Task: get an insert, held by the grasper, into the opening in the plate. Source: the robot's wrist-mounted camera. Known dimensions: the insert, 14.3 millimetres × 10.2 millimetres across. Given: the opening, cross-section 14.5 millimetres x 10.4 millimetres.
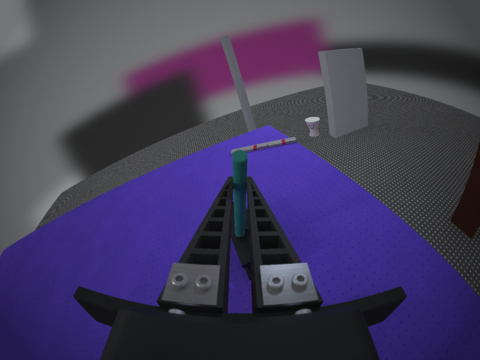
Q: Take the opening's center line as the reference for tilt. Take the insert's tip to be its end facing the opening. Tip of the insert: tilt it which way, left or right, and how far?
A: 12° to the right

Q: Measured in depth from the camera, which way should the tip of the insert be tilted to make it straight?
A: Toward the camera

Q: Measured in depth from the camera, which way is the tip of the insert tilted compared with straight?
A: Away from the camera

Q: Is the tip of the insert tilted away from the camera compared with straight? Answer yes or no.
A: yes

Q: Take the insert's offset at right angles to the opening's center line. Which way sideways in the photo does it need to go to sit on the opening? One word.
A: right

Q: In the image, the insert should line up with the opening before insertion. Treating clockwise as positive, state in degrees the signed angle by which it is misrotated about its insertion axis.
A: +19°
